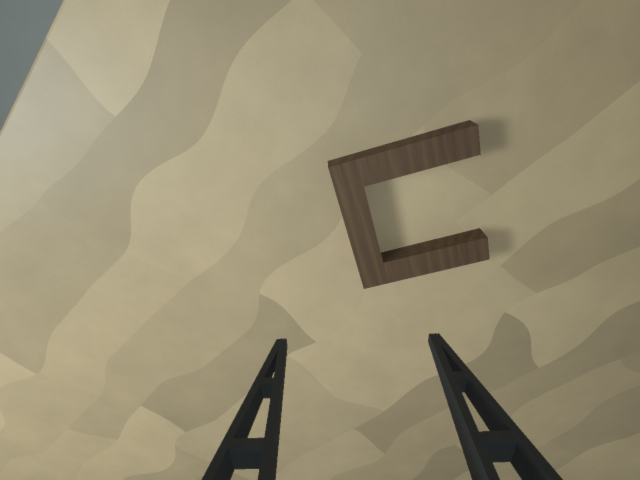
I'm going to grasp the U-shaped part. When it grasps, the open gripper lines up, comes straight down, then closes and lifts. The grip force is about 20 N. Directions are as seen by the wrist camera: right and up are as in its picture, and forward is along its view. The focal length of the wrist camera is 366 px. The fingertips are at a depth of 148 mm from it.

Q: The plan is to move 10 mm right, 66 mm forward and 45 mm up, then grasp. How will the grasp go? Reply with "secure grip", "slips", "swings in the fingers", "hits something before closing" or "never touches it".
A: never touches it

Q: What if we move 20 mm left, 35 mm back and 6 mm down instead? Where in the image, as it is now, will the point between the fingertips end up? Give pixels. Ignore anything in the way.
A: (303, 389)

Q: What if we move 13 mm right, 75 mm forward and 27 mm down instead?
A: (365, 351)
